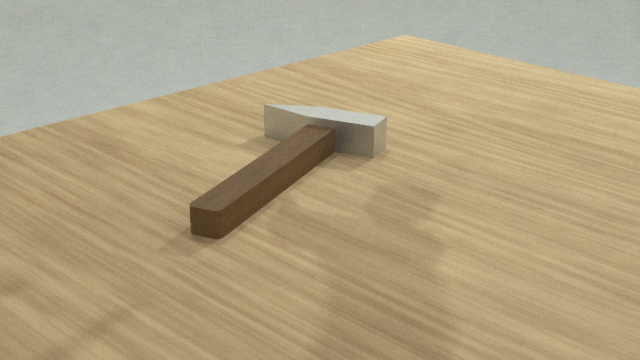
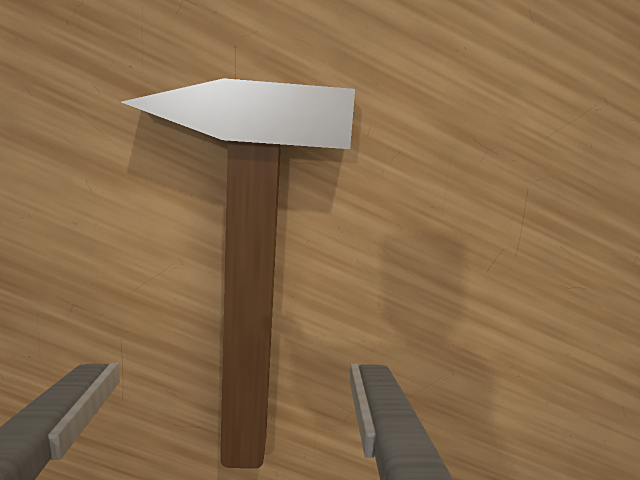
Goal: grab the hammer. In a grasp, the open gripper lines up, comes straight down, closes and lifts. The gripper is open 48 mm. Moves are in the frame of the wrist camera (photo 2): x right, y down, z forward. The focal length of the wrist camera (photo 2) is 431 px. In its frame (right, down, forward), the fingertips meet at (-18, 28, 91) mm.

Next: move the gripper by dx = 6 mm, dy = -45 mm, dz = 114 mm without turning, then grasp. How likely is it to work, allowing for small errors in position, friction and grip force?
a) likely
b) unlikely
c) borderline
b

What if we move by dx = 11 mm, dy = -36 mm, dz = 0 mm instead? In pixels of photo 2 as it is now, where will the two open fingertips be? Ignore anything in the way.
(170, 196) and (399, 200)

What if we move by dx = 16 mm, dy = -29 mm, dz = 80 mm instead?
(254, 235) and (376, 237)

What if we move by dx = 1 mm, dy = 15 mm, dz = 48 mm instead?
(192, 372) and (342, 372)

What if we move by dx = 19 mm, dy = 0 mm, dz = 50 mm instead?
(250, 324) and (397, 325)
